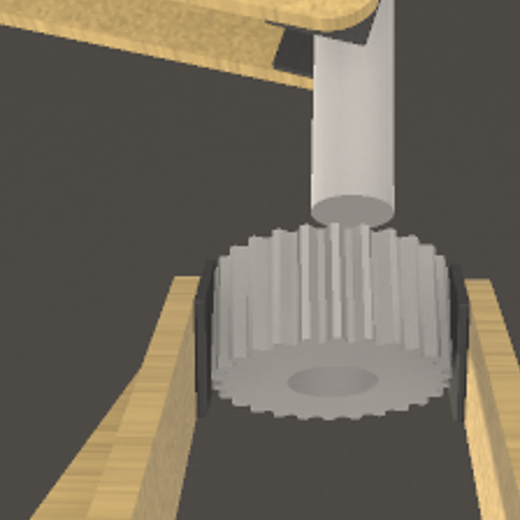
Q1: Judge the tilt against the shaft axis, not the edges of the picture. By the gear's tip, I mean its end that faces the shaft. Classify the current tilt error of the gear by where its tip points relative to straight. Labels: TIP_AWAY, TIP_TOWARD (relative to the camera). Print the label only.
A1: TIP_AWAY
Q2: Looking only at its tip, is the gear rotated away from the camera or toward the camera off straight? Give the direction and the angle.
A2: Away from the camera, 2.1°
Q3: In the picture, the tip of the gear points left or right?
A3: left
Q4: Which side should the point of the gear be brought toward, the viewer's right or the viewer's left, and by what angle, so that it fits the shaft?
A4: The viewer's right, 2.0°
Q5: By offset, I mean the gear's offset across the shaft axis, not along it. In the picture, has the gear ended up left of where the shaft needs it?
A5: Yes
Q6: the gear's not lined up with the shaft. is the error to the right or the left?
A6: to the left
